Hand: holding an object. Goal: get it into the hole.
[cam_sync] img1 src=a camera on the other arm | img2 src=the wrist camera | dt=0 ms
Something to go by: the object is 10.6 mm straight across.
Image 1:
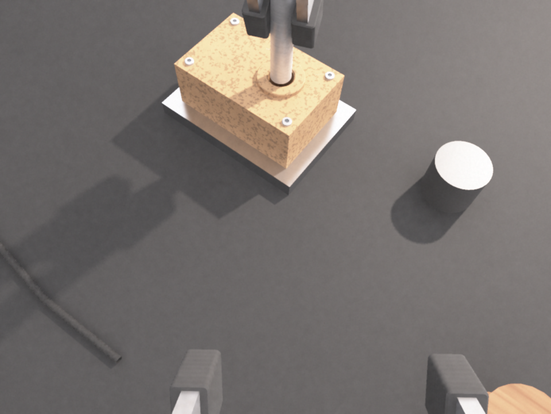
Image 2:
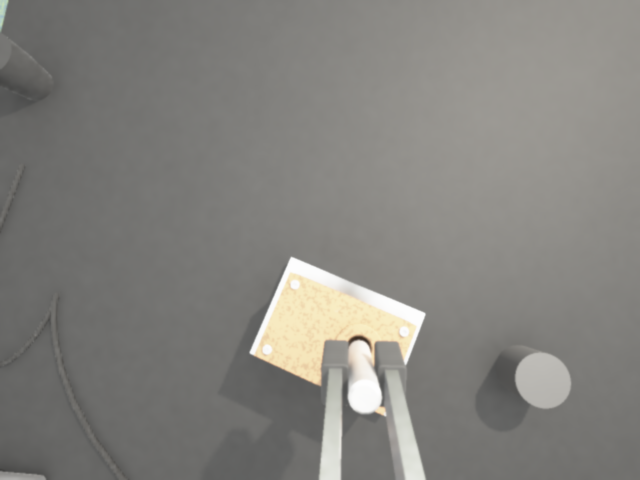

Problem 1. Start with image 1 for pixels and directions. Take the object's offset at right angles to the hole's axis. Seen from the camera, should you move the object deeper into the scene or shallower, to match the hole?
Deeper
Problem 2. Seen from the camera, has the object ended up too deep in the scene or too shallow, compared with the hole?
Too shallow
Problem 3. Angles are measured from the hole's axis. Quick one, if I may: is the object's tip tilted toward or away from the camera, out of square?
Away
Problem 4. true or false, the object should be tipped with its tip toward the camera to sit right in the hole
true
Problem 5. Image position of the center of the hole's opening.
(280, 75)
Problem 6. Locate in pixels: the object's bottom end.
(280, 76)
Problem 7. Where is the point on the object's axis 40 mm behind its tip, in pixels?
(282, 14)
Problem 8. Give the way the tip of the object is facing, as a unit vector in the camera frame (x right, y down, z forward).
[-0.01, 0.41, 0.91]
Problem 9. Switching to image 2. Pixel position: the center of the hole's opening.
(358, 348)
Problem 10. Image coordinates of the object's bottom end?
(358, 350)
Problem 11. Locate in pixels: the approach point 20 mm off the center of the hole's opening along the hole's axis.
(360, 356)
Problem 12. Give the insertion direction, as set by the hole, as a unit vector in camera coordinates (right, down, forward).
[0.06, 0.14, 0.99]
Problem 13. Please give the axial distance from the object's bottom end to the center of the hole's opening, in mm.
0.4 mm
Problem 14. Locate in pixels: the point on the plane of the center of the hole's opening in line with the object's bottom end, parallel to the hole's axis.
(358, 350)
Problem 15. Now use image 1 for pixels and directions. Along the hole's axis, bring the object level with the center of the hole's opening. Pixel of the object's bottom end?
(280, 77)
